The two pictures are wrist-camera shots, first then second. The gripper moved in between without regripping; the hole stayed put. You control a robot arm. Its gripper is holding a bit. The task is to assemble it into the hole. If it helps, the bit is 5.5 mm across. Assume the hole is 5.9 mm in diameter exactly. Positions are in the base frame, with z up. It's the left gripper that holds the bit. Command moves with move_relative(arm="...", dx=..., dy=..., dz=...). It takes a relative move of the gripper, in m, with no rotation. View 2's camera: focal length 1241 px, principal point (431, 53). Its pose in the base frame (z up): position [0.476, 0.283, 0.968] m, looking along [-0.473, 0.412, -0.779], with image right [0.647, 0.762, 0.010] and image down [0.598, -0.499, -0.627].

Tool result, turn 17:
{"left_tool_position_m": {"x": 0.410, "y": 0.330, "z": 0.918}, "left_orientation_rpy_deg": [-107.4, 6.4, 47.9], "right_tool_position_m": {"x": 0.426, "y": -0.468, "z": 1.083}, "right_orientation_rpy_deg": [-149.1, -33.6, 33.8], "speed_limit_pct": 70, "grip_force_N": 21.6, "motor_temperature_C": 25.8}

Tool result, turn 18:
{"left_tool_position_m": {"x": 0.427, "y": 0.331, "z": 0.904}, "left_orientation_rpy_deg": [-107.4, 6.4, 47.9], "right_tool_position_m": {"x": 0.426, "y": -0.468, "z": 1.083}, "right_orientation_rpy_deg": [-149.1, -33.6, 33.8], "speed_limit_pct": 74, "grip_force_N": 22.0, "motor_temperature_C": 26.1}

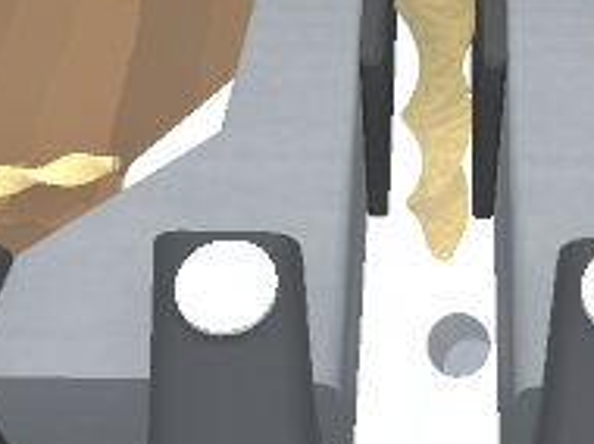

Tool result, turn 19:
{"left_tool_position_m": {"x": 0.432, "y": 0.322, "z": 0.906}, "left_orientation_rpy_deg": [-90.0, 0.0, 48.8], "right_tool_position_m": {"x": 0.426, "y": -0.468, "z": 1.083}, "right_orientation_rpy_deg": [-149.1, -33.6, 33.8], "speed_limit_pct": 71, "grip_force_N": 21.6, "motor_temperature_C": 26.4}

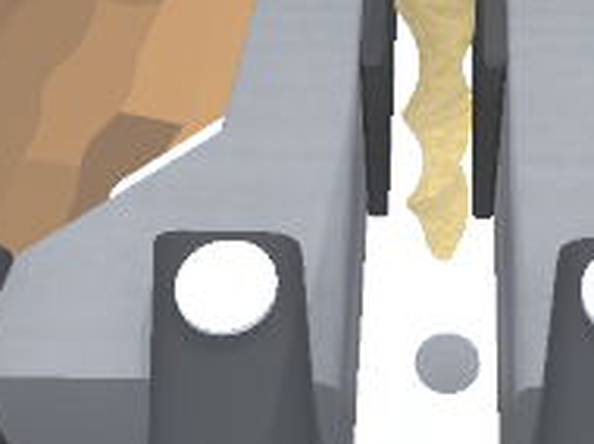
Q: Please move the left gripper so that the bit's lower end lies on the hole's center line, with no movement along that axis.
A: move_relative(arm="left", dx=0.007, dy=-0.005, dz=0.000)
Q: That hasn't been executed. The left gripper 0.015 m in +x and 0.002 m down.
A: move_relative(arm="left", dx=0.015, dy=0.000, dz=-0.002)
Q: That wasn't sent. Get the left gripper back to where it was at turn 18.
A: move_relative(arm="left", dx=-0.005, dy=0.009, dz=-0.002)
